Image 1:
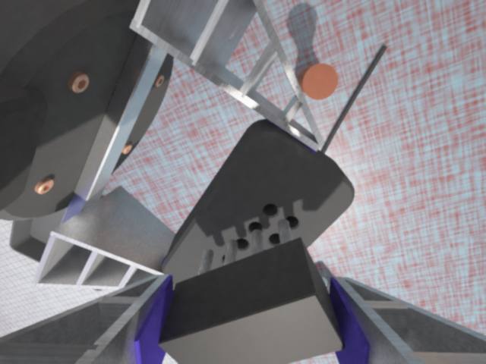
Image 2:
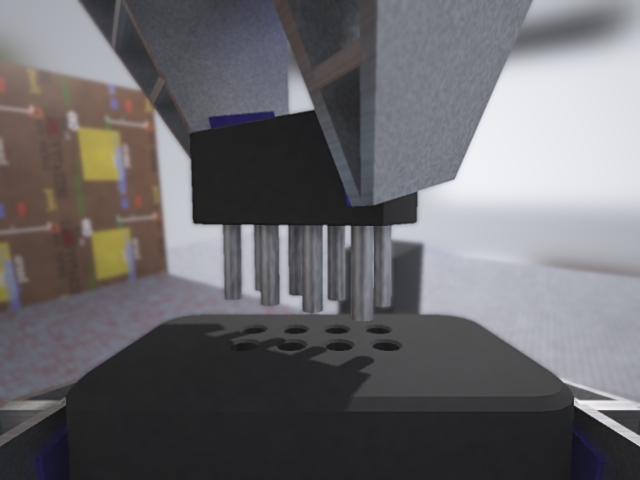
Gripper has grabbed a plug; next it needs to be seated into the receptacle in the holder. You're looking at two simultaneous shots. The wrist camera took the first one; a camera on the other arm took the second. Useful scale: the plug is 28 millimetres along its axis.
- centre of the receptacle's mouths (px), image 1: (258, 242)
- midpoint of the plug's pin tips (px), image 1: (250, 248)
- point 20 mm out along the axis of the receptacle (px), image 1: (260, 294)
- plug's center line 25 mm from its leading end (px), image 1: (250, 331)
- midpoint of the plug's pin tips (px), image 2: (304, 301)
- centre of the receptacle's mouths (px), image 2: (315, 336)
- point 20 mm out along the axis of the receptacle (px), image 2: (315, 226)
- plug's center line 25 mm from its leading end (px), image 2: (302, 149)
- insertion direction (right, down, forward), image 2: [0.00, 1.00, 0.06]
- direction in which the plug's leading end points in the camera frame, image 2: [0.01, 1.00, 0.07]
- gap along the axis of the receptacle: 7 mm
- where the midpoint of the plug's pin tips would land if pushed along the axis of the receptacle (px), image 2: (304, 345)
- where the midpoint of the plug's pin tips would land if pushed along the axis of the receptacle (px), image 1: (250, 232)

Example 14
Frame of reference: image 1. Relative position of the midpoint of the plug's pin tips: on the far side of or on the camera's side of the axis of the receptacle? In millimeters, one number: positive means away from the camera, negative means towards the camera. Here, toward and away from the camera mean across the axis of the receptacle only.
-4

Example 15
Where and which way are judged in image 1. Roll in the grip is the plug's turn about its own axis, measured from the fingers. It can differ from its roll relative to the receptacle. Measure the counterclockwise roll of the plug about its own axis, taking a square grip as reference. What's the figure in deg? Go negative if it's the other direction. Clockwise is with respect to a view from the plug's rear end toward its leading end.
+27

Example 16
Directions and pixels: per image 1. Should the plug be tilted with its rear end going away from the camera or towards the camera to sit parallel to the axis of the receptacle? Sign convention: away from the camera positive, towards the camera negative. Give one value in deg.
0

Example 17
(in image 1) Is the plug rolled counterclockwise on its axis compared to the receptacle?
no

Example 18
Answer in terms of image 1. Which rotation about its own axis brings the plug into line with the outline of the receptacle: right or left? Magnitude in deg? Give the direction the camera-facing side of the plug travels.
left, 29 degrees

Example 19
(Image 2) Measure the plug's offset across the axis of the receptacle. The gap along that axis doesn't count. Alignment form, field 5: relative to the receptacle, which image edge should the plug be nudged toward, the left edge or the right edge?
Right edge
